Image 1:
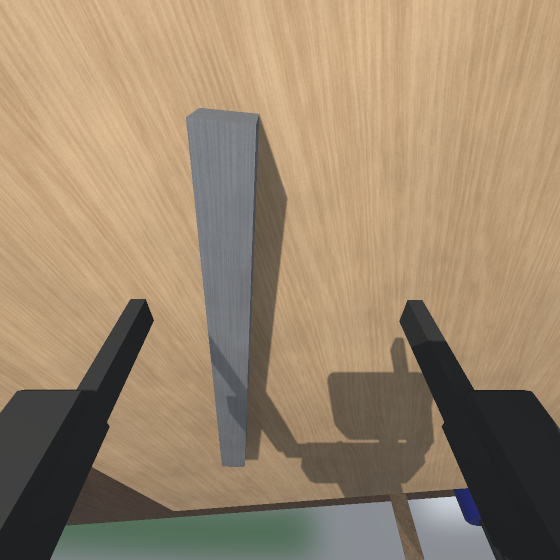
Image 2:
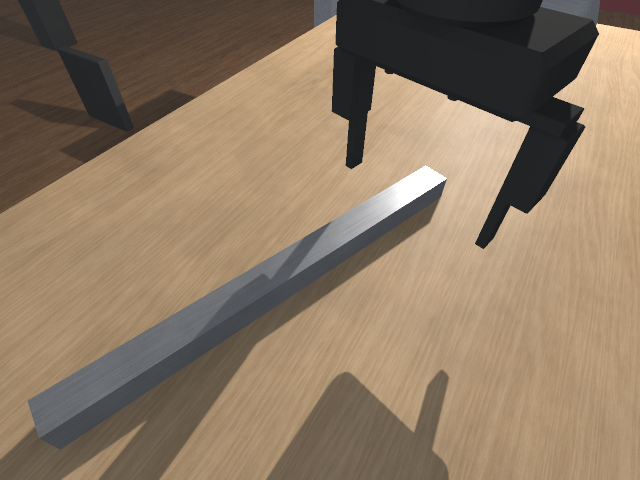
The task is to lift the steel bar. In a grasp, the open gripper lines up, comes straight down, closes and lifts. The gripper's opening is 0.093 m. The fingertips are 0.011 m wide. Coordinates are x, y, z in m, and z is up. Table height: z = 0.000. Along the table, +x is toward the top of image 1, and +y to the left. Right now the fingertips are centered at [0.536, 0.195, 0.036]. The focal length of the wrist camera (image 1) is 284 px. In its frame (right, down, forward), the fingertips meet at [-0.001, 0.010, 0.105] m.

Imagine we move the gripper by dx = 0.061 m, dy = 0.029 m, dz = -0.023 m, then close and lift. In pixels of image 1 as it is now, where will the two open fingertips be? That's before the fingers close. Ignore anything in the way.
[22, 106] and [336, 110]

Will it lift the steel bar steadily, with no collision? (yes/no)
no

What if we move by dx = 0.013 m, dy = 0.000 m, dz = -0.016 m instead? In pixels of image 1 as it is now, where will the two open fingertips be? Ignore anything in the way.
[156, 253] and [396, 254]

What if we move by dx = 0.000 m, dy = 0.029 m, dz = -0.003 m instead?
[77, 301] and [322, 302]

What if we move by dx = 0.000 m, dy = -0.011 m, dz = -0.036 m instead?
[201, 253] and [400, 254]
